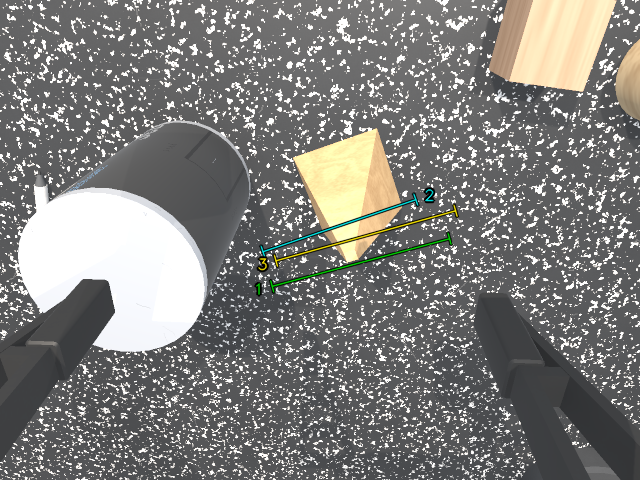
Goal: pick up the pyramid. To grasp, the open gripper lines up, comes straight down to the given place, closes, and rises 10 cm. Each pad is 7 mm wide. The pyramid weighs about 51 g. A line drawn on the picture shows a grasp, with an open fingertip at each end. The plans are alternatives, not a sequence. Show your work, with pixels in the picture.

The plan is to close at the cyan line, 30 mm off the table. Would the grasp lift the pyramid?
Open fingertips: [263, 251] and [415, 199]
Way in: clear.
The fingers overlap it by 41 mm from their tips.
Width at the pads: 35 mm
Once gripped, the pads press on it about 15° from head-on.
Weight: about 51 g
Center of mass: [349, 198], 11 mm horizontally from the middle of where it's gripped
The pads can hold that.
Answer: Yes.

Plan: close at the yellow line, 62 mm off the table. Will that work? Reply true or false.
Open fingertips: [275, 260] and [455, 210]
Way in: clear.
The fingers overlap it by 27 mm from their tips.
Width at the pads: 18 mm
Once gripped, the pads press on it about 15° from head-on.
Weight: about 51 g
Center of mass: [349, 198], 6 mm horizontally from the middle of where it's gripped
The pads can hold that.
Answer: true
